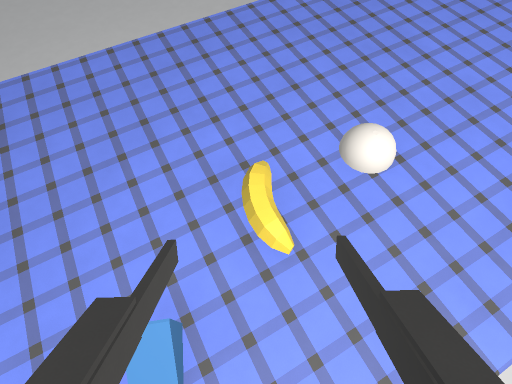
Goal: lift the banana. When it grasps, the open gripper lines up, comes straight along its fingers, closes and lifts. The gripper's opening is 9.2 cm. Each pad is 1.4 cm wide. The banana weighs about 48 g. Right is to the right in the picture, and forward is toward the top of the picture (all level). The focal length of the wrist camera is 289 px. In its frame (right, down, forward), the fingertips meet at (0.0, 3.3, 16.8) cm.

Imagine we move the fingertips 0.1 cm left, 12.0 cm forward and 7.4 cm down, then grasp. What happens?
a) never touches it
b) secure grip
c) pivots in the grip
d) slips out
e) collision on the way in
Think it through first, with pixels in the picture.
Open fingertips: (210, 156) and (301, 154)
Their height above the table: 3.3 cm
Way in: clear.
Between the pads: nothing. They close 0.6 cm to the side of it.
Answer: a
